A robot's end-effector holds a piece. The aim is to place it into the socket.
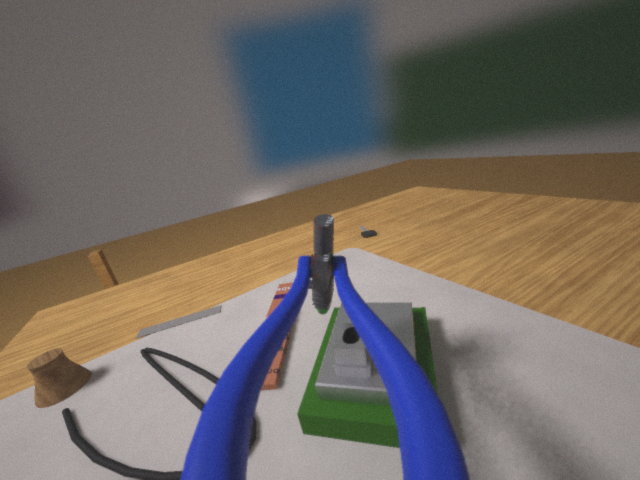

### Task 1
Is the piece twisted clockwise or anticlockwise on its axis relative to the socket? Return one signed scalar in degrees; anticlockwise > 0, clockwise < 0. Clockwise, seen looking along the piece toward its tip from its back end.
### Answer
5
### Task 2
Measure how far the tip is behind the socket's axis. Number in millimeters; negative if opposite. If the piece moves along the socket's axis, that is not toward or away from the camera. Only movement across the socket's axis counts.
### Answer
7
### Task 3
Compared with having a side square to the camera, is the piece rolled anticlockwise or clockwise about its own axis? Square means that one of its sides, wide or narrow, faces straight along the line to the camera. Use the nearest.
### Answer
clockwise
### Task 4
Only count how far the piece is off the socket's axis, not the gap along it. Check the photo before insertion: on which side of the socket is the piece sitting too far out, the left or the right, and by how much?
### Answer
The left, 14 mm
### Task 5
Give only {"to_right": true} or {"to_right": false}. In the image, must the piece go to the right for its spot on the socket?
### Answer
{"to_right": true}
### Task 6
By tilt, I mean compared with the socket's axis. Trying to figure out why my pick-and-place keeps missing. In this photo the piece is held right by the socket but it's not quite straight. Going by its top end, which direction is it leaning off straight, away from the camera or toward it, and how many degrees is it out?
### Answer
Toward the camera, 9°
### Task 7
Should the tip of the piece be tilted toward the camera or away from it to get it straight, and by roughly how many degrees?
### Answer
Toward the camera, 9°
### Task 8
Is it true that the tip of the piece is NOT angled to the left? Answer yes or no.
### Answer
no
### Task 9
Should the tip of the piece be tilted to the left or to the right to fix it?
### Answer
The tip should be tilted to the right.
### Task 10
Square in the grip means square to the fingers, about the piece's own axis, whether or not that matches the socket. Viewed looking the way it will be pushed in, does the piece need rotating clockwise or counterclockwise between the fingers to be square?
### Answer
counterclockwise
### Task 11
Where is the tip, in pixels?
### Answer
(323, 309)
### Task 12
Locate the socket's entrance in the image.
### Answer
(351, 335)
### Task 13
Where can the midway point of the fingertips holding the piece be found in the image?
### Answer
(322, 258)
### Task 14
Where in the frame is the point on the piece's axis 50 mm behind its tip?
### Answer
(323, 234)
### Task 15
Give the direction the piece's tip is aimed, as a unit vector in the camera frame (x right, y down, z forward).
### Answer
[0.00, 0.88, 0.47]
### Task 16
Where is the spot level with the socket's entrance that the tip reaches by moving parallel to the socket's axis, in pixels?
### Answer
(327, 331)
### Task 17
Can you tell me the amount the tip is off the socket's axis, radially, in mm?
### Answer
15 mm
